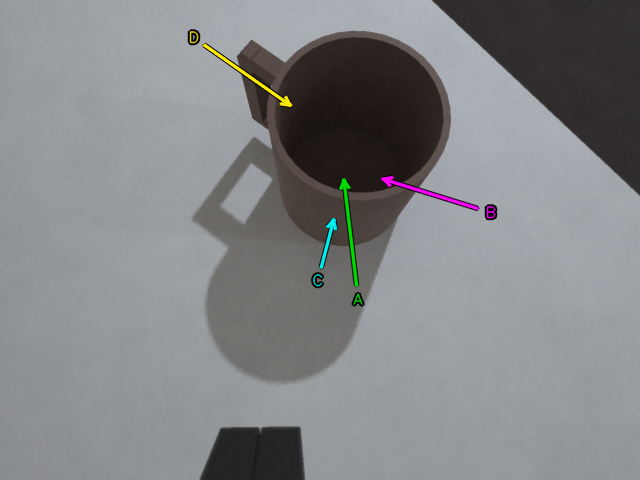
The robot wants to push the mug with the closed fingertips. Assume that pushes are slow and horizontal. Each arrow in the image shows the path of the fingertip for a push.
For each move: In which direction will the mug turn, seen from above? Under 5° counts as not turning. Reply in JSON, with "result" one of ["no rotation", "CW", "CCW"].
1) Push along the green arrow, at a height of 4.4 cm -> {"result": "no rotation"}
